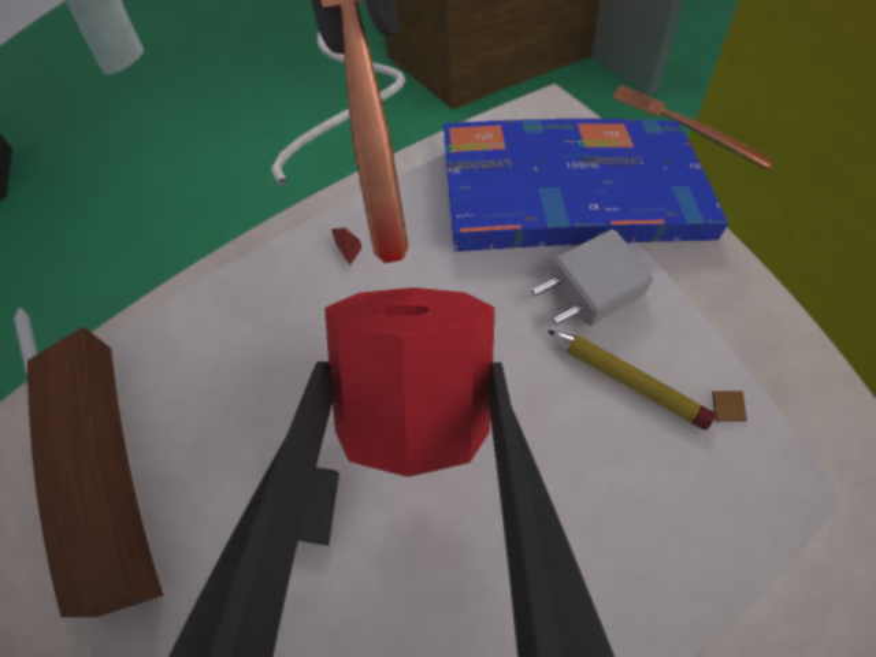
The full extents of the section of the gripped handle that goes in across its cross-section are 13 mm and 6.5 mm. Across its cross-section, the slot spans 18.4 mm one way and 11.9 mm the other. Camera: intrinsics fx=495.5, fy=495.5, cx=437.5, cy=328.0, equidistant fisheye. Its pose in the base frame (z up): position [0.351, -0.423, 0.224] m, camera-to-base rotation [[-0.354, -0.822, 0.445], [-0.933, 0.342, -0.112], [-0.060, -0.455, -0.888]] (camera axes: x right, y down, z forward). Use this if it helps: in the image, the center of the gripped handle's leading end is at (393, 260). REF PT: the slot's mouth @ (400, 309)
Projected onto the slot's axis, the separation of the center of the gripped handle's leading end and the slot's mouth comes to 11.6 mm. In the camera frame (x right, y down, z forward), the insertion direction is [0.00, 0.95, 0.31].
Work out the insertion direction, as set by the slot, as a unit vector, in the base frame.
[-0.65, 0.29, -0.71]

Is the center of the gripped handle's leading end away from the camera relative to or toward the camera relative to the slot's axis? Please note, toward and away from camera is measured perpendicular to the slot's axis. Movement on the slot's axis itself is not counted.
Away

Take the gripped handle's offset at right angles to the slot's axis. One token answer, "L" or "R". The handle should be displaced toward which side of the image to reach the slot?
R

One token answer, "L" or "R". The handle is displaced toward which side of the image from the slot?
L

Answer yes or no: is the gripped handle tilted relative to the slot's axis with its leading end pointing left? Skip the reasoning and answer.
No

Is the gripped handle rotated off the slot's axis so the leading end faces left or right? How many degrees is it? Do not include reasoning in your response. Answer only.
Right, 9 degrees

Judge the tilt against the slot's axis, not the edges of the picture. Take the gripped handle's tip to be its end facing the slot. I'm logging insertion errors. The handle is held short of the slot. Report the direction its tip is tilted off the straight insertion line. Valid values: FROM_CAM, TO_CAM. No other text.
FROM_CAM

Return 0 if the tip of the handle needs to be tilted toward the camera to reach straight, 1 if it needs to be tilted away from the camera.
0

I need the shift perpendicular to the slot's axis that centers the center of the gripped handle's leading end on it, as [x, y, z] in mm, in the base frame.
[-17.8, 1.3, 16.8]

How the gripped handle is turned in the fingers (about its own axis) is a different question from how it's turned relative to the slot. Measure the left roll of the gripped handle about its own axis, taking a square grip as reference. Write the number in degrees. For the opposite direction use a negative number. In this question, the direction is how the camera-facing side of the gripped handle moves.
-27

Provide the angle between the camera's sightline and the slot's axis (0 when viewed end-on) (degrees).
74 degrees

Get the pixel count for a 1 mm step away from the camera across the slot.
0.9

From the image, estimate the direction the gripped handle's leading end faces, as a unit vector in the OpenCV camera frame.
[0.14, 0.89, 0.42]

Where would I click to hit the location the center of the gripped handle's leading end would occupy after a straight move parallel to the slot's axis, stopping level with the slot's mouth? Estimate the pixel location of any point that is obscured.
(393, 291)

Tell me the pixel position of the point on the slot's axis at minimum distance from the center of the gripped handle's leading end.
(399, 274)

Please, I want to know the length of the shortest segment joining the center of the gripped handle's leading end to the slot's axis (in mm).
24.6 mm

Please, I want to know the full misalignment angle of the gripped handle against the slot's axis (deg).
11 degrees
